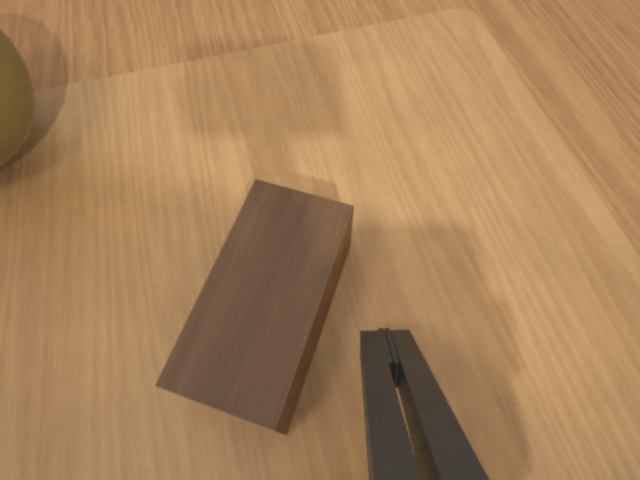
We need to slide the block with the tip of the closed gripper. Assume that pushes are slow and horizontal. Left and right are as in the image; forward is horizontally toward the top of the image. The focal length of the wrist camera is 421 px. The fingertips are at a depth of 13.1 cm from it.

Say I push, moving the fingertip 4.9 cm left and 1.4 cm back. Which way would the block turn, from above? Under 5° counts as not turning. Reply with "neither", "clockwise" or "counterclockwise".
clockwise

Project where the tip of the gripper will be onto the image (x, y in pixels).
(221, 386)
